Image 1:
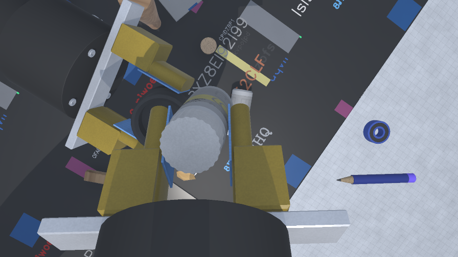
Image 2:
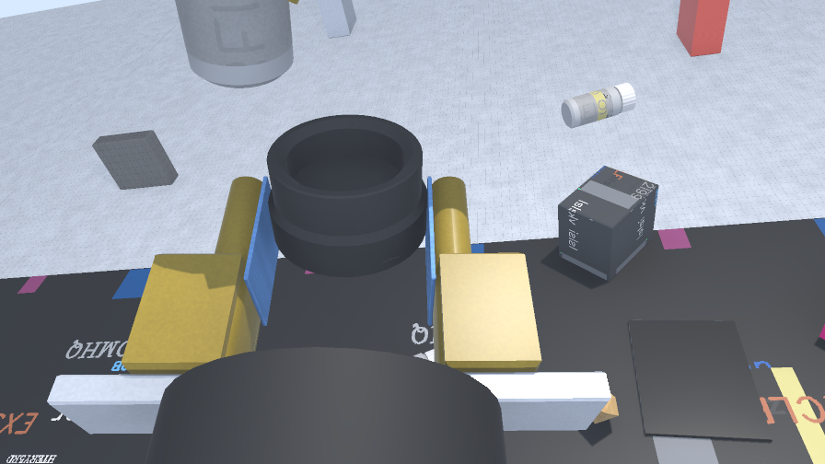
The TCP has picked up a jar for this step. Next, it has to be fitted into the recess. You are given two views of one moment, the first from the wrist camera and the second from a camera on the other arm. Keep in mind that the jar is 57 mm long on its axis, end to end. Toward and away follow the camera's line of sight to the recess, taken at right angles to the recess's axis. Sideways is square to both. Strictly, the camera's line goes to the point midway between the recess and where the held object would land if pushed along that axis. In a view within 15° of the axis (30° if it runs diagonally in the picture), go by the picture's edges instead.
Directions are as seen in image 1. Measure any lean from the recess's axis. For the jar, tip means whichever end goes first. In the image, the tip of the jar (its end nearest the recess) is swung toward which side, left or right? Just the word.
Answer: right

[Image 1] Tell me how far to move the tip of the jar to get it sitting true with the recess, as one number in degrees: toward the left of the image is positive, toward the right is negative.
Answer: 4°

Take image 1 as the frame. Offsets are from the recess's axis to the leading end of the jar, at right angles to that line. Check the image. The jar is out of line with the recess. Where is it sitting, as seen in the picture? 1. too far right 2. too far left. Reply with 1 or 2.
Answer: 1

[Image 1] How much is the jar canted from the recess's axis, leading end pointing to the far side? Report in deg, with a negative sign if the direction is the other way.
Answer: -3

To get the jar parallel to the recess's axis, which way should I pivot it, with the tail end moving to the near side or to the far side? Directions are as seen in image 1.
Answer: near side

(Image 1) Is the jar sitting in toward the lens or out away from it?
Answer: in

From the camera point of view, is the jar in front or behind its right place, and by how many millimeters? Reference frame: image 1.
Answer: In front, 25.7 mm
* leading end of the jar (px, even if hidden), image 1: (211, 107)
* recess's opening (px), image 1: (161, 124)
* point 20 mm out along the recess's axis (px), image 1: (153, 135)
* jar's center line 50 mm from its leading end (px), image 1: (193, 139)
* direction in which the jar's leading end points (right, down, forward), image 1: [0.09, -0.32, 0.94]
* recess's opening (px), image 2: (345, 151)
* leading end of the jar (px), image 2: (243, 66)
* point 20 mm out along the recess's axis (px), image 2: (339, 71)
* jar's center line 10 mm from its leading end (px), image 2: (237, 28)
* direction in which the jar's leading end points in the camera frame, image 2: [-0.07, 0.71, 0.70]
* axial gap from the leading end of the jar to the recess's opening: 11.7 mm
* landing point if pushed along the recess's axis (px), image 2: (251, 108)
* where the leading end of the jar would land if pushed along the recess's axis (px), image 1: (212, 102)

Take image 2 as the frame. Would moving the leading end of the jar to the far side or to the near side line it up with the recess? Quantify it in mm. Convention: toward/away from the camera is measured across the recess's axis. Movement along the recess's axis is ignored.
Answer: near side, 26.1 mm

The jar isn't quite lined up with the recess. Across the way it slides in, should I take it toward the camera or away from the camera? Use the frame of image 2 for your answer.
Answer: toward
